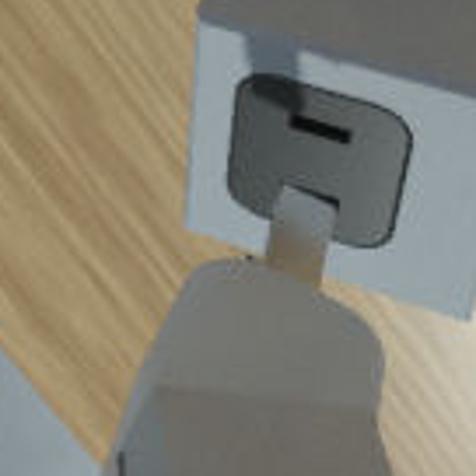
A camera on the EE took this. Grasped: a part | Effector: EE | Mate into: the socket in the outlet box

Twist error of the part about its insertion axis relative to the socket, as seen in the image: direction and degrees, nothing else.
clockwise 14°
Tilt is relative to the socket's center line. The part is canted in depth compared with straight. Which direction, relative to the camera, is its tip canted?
Away from the camera
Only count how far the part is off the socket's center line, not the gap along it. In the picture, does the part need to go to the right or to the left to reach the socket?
It needs to go to the right.
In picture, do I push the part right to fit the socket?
Yes
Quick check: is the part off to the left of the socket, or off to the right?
It's off to the left.
